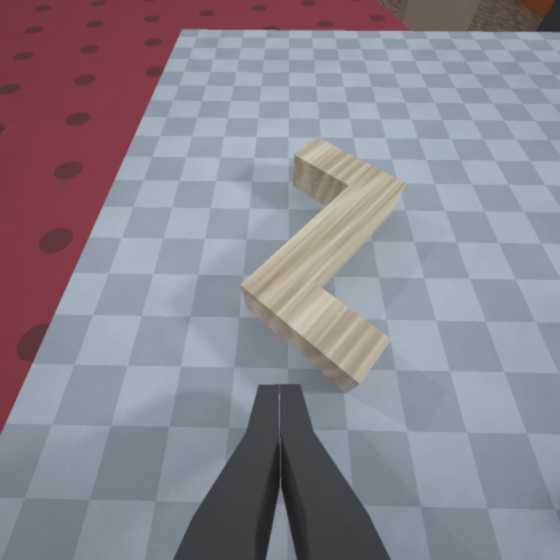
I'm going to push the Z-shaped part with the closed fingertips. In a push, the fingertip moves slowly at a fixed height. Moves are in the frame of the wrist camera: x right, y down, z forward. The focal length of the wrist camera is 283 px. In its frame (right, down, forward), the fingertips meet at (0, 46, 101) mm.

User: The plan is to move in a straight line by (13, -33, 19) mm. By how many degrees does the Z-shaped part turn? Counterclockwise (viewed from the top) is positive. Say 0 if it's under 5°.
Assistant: 0
